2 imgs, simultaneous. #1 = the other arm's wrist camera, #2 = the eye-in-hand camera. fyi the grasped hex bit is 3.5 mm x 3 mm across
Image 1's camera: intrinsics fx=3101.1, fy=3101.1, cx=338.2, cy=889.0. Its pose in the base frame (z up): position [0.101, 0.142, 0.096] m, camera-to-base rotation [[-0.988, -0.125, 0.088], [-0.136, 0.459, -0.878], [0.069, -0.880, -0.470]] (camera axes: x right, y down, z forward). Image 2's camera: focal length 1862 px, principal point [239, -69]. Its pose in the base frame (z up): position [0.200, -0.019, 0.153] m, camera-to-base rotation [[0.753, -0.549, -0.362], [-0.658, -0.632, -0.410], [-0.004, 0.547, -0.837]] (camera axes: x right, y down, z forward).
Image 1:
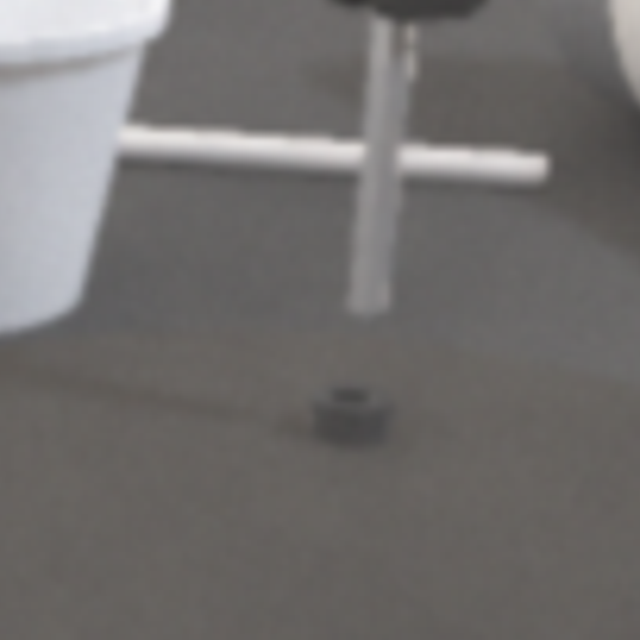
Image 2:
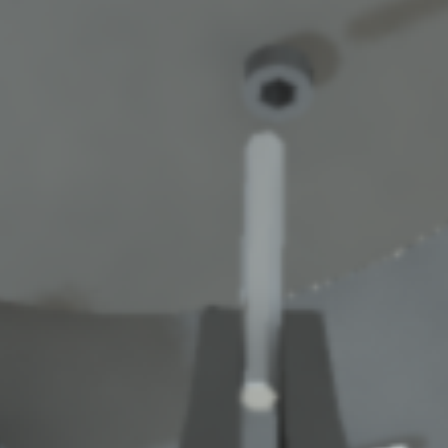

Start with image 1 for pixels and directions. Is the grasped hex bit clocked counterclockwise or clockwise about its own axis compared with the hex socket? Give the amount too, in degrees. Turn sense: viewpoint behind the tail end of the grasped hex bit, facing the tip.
Hard to tell from this view: probably between 29° clockwise and 2° counterclockwise. A closer look or another angle would help.

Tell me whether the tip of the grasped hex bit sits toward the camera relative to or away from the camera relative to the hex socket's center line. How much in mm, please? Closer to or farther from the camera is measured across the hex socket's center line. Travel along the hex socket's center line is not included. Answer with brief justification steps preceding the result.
Image 1: tip at [367, 311], hex socket at [351, 395]
Image 2: tip at [265, 144], hex socket at [277, 93]
Let g be the gap along the axis, d the offset away from image 1's camera, and s the offset to the right in image 1
s ≈ 0.8 mm
In image 1 it looks 7.0 mm out along the axis: 0.95 g + 0.33 d = 7.0
In image 2 it looks -1.3 mm across the axis (right is positive): 0.71 d - 0.7 s = -1.3
Solving: g = 7.7 mm, d = -1.0 mm
Final answer: 1.0 mm toward

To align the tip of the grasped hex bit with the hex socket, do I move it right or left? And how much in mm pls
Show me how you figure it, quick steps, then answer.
Tip at [367, 311], hex socket at [351, 395]
Gap along the axis ≈ 7.7 mm
Pushed straight in, it lands at [361, 400]
Its miss has a component of 10.0 px right
Scale that way ≈ 11.91 px/mm
Offset = 10.0 / 11.91 = 0.8 mm
Final answer: 0.8 mm left

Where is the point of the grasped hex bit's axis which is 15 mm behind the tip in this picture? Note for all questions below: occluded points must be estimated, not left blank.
[384, 132]

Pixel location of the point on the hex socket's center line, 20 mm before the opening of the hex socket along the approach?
[369, 160]

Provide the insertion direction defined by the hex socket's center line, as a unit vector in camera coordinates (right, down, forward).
[-0.07, 0.88, 0.47]

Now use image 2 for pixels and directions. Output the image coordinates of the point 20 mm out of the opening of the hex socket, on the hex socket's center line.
[280, 234]

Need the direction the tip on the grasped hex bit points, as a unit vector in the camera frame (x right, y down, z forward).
[0.03, -0.55, 0.84]

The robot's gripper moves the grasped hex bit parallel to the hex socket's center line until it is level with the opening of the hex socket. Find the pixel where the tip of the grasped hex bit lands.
[264, 93]

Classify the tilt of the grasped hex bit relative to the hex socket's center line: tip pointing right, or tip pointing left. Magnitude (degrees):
1° right
